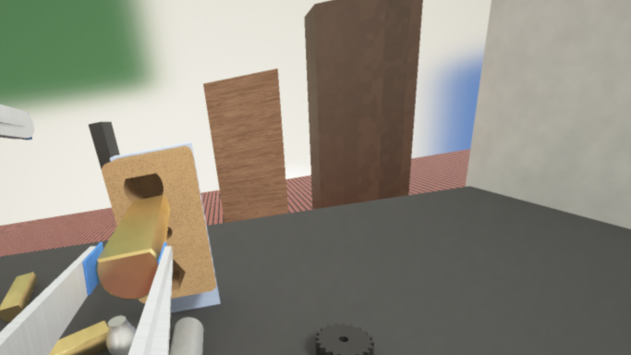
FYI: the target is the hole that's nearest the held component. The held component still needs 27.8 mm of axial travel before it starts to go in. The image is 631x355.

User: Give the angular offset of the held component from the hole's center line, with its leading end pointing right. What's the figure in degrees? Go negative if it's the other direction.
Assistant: 0

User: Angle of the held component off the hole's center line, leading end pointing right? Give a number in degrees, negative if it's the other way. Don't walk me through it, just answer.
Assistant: 0

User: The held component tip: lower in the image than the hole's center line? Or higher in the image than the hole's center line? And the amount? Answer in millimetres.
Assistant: Lower, 12 mm

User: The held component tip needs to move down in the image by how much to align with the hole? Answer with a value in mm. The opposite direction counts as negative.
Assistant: -12

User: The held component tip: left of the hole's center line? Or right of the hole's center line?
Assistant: Right

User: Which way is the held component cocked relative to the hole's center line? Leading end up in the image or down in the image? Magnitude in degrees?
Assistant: Up, 1°

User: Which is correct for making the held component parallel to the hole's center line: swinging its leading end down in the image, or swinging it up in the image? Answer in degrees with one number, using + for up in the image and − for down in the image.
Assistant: -1

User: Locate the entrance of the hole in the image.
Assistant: (143, 188)

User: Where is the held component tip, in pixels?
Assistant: (150, 208)

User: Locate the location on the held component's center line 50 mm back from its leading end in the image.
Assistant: (144, 225)

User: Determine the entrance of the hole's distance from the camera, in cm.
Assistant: 30.0 cm

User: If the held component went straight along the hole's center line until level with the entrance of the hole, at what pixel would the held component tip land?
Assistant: (153, 201)

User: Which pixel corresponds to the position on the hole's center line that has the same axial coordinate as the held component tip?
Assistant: (140, 194)

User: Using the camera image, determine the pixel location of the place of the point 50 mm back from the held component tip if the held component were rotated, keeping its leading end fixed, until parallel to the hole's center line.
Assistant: (144, 225)

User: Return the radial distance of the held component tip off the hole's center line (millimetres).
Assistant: 15 mm
